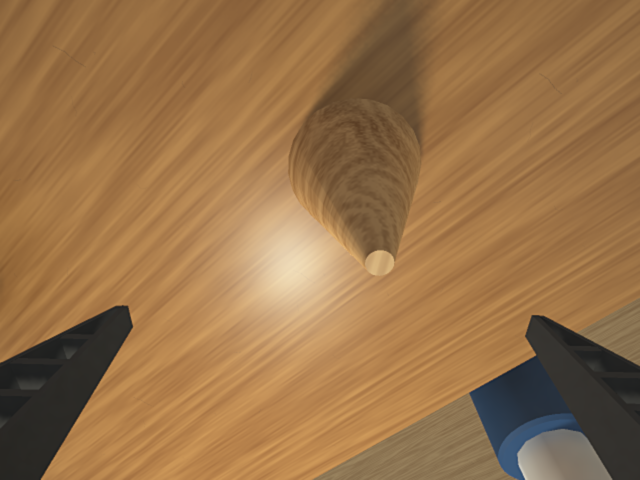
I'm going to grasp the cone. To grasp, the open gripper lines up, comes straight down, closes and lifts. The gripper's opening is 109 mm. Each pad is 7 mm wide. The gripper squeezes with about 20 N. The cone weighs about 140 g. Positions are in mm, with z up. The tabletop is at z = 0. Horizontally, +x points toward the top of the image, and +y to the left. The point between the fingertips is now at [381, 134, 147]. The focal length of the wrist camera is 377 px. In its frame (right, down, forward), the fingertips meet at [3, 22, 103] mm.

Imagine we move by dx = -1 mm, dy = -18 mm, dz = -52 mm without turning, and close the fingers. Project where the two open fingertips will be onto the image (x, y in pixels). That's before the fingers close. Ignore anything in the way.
[237, 237] and [510, 244]

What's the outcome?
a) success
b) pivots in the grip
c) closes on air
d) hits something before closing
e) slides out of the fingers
a
